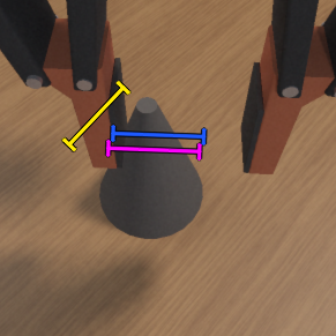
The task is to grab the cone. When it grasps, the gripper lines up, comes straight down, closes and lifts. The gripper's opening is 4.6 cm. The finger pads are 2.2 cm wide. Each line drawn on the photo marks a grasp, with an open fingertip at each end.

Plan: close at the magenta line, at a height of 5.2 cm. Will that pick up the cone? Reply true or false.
true
